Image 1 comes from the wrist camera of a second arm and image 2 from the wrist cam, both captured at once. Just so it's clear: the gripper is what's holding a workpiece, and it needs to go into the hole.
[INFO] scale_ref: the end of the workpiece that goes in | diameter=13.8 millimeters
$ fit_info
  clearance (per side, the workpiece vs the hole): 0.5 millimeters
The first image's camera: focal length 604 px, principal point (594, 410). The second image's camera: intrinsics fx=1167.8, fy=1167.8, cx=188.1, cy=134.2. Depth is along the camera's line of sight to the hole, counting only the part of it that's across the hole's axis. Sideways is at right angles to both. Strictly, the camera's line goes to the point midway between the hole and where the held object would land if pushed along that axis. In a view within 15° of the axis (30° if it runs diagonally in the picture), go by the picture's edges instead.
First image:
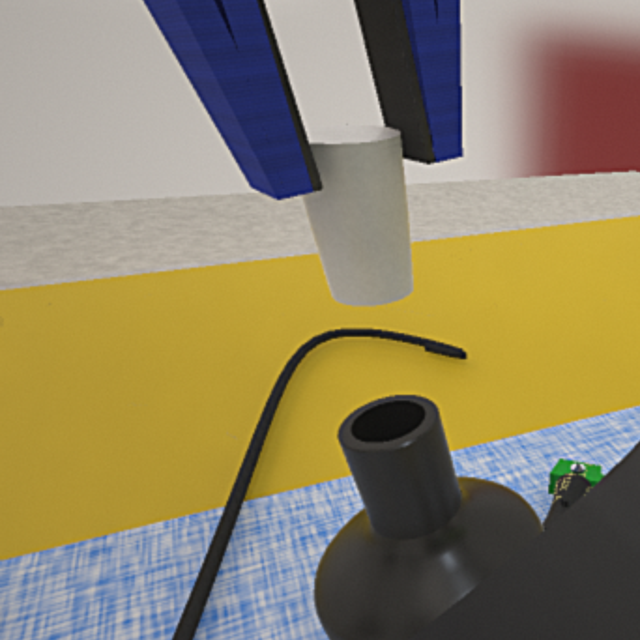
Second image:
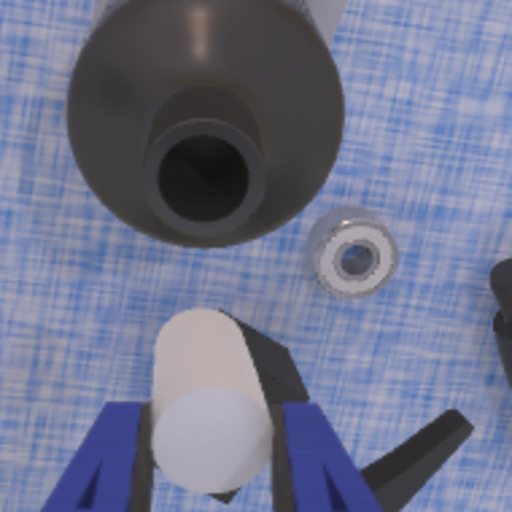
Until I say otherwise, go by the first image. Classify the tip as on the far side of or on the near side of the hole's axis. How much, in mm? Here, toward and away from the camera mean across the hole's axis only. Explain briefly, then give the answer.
The first image: tip at (373, 290), hole at (388, 420)
The second image: tip at (199, 348), hole at (203, 179)
Let g be the gap along the axis, d the offset away from the first image's camera, and s the offset to the right in the first image
s ≈ 4.1 mm
In the first image it looks 20.1 mm out along the axis: 0.85 g + 0.52 d - 0.01 s = 20.1
In the second image it looks 23.1 mm out along the axis: 0.3 g - 0.91 d + 0.27 s = 23.1
Solving: g = 32.0 mm, d = -13.6 mm
=> near side, 13.6 mm
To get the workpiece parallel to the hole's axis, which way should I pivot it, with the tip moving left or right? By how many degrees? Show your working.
Tip at (373, 290)
20 mm back along its center line: (347, 152)
If it were straight, that would be at (332, 153)
The difference has a component of 14.9 px right
At about 7.63 px/mm, that's 14.9 / 7.63 = 2.0 mm
Its rear end leans asin(2.0 / 20) = 6° that way, so its tip points left
=> right, 6°
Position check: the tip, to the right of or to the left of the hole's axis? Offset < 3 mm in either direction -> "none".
right
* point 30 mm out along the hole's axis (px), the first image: (342, 279)
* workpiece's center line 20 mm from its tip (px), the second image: (211, 430)
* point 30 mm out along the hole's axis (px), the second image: (201, 246)
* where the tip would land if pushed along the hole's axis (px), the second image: (201, 262)
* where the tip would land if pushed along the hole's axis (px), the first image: (421, 450)
